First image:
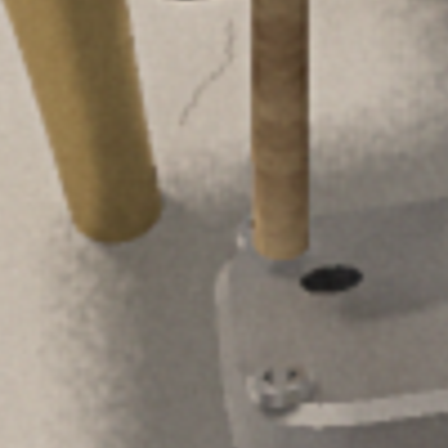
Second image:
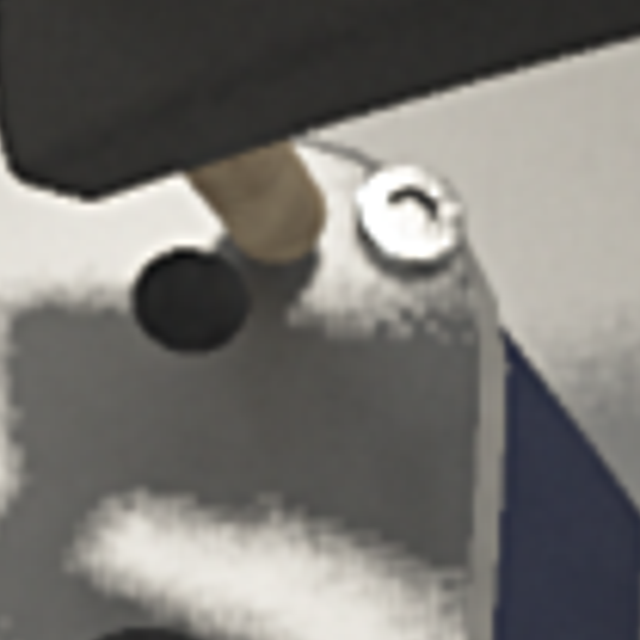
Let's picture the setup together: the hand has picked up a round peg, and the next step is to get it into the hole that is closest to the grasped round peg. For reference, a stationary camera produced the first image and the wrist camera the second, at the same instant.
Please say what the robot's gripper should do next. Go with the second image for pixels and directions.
Tilt the round peg's tail end 15° right and 7° away from the camera, pivoting on its leading end. Shift the round peg 4.5 mm left and 4.0 mm towards the camera. Then slide it straight in.
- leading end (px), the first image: (281,242)
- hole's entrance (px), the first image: (331,279)
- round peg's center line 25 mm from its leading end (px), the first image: (279,34)
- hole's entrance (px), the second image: (189,299)
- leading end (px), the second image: (276,212)
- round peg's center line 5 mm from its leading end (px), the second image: (252,178)
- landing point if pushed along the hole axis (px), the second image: (275,235)
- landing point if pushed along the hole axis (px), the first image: (285,266)
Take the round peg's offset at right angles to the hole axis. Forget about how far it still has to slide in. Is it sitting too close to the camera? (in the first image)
No
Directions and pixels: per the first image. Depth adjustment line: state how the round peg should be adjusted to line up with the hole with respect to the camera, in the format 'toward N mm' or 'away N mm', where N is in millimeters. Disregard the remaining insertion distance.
toward 4.3 mm
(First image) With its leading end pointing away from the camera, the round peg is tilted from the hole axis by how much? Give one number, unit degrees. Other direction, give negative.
15
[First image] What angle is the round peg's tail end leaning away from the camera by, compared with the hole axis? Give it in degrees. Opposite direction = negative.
-15
